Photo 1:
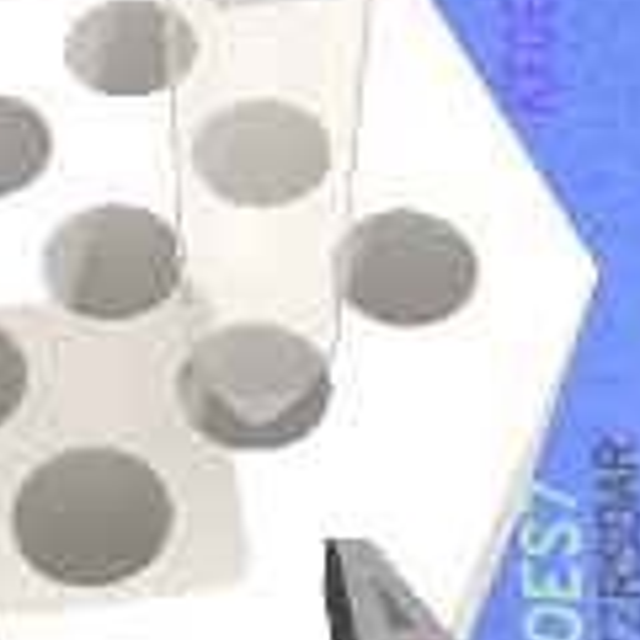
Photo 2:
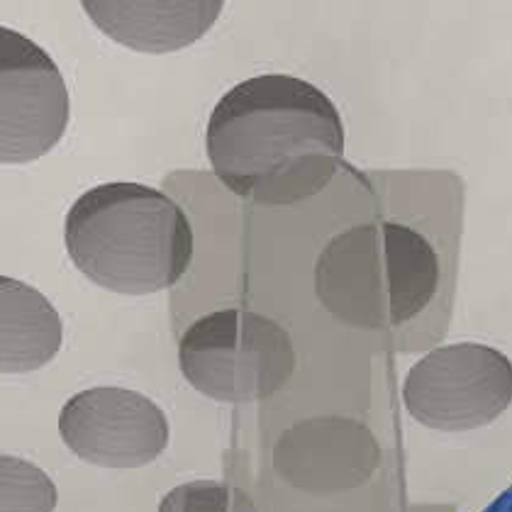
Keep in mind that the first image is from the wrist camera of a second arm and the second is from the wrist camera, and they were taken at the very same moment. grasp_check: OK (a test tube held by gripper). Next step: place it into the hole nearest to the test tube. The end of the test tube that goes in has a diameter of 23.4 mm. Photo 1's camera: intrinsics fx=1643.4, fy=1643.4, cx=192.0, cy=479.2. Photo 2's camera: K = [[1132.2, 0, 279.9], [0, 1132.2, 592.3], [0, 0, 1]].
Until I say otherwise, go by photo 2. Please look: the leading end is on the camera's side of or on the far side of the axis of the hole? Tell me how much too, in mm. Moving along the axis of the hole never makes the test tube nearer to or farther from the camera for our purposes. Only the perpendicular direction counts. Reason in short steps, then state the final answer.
Photo 2: leading end at (311, 154), hole at (275, 142)
Photo 1: leading end at (258, 408), hole at (255, 385)
Let g be the gap along the axis, d the offset away from photo 2's camera, and s the offset to the right in photo 2
s ≈ 6.5 mm
In photo 2 it looks 1.9 mm out along the axis: 0.47 g + 0.88 d - 0.03 s = 1.9
In photo 1 it looks -3.6 mm out along the axis: 0.55 g - 0.16 d - 0.82 s = -3.6
Solving: g = 3.3 mm, d = 0.6 mm
Final answer: 0.6 mm to the far side
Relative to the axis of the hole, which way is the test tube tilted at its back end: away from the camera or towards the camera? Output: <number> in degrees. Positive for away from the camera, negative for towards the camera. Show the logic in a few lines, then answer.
Leading end at (311, 154)
50 mm back along its center line: (314, 327)
If it were straight, that would be at (316, 325)
The difference has a component of 1.2 px away from the camera
At about 5.45 px/mm, that's 1.2 / 5.45 = 0.2 mm
Its back end leans asin(0.2 / 50) = 0° that way
Final answer: 0
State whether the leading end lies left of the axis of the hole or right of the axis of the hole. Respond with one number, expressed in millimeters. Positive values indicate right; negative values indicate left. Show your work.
Leading end at (311, 154), hole at (275, 142)
Gap along the axis ≈ 3.1 mm
Pushed straight in, it lands at (310, 145)
Its miss has a component of 35.7 px right
Scale that way ≈ 5.53 px/mm
Offset = 35.7 / 5.53 = 6.5 mm
Final answer: 6.5
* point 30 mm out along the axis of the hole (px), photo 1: (258, 271)
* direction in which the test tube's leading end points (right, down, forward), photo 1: [0.02, 0.51, 0.86]
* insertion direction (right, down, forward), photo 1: [0.02, 0.50, 0.86]
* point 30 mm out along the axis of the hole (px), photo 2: (274, 236)
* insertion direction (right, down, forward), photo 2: [0.00, -0.77, 0.64]
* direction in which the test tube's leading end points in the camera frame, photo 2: [0.01, -0.77, 0.64]
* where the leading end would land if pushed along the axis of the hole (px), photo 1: (258, 419)
